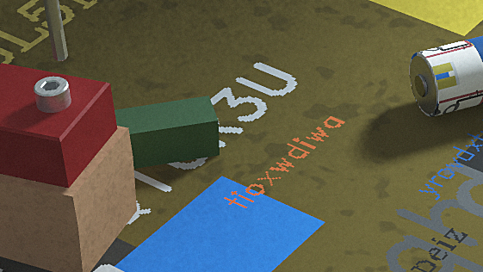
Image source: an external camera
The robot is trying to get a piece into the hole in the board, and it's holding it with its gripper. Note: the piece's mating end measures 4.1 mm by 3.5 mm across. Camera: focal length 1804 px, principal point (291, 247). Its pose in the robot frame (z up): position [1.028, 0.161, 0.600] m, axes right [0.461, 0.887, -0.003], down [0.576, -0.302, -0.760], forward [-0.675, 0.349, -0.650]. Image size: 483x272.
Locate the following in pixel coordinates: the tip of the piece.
(60, 57)

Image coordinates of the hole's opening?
(50, 85)

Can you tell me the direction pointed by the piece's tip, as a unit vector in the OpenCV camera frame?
[0.06, 0.75, 0.66]

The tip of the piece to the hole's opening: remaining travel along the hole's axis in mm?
8.4 mm

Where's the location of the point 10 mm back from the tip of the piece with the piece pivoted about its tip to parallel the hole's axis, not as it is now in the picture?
(55, 26)

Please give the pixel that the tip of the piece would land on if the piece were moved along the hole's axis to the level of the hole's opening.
(65, 83)

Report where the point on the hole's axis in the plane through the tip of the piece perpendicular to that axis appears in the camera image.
(46, 59)

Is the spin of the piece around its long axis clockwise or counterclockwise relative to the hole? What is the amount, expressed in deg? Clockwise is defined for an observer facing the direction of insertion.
Hard to tell from this view: somewhere between 4° clockwise and 26° counterclockwise. I'd look again from closer, or from another side.

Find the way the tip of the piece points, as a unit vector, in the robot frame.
[0.02, 0.06, -1.00]

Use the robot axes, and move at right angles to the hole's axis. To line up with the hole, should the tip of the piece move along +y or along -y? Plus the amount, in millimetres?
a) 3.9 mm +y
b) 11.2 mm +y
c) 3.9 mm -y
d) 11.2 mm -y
c

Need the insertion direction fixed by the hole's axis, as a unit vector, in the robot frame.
[0.05, 0.05, -1.00]

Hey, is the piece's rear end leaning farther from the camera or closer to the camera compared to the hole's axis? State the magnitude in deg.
2° closer

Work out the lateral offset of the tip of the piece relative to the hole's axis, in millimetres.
4.1
